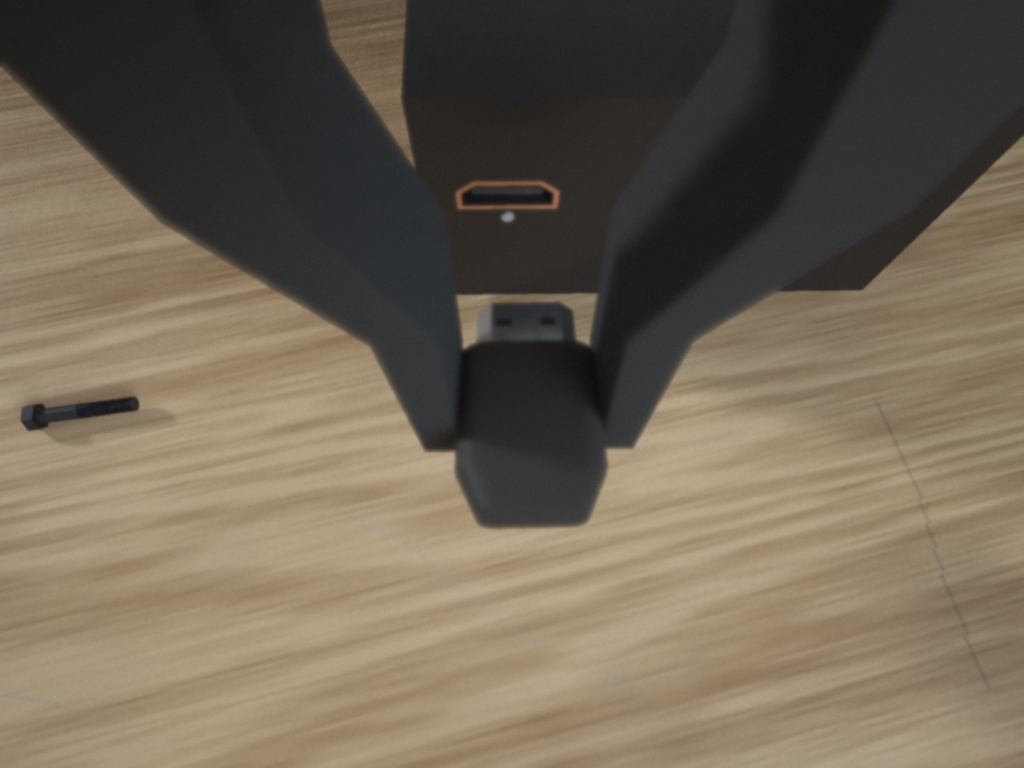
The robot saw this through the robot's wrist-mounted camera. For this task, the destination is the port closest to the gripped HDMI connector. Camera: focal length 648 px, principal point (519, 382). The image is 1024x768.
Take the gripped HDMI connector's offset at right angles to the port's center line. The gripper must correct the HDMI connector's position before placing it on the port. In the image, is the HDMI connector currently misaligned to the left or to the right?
To the right
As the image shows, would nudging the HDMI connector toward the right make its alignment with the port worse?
Yes
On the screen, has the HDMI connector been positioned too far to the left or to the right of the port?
It has been positioned too far to the right.
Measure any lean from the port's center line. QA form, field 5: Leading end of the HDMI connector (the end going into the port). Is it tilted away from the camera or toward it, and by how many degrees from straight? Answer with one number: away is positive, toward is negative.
19°
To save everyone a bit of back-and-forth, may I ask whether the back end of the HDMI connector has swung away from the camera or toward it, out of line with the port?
Toward
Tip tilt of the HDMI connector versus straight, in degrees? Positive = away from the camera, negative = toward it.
+19°
